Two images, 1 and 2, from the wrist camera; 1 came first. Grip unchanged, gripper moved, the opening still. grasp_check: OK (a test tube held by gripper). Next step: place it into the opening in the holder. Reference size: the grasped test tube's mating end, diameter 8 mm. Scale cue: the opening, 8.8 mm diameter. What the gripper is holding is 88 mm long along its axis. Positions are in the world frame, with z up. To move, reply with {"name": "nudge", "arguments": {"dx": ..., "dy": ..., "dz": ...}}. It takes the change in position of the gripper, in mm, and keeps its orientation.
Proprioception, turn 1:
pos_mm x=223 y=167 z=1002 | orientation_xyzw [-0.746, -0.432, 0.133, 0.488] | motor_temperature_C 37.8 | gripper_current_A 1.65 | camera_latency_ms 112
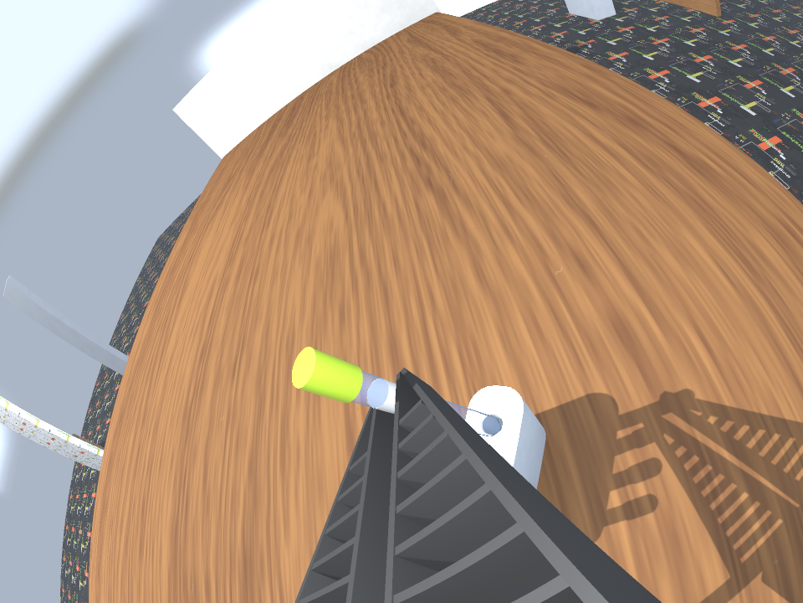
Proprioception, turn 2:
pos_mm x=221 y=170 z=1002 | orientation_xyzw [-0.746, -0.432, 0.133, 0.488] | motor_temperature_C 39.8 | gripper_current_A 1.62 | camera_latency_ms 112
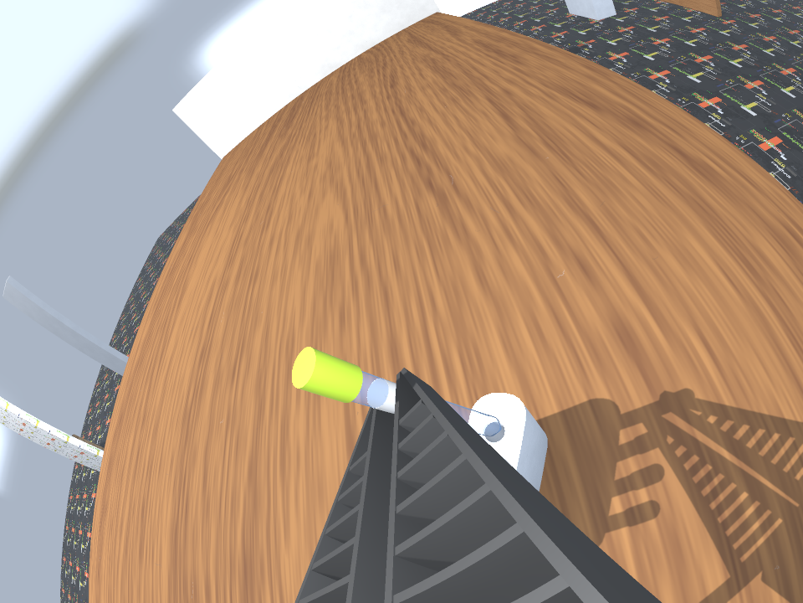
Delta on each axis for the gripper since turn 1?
x=-2 y=3 z=0
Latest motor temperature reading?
39.8 C
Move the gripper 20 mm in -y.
{"name": "nudge", "arguments": {"dx": 0, "dy": -20, "dz": 0}}
